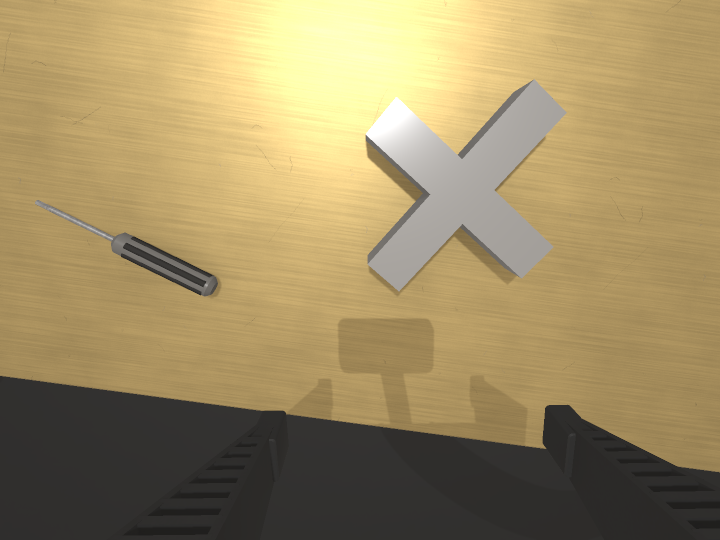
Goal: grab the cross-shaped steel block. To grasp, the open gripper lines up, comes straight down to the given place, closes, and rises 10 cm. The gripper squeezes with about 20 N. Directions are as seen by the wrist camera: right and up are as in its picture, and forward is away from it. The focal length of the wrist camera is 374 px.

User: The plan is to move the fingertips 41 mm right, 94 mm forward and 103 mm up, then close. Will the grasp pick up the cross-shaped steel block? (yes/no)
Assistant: yes

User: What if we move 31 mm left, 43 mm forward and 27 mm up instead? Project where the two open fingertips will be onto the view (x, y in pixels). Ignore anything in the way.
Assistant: [241, 339] and [436, 334]
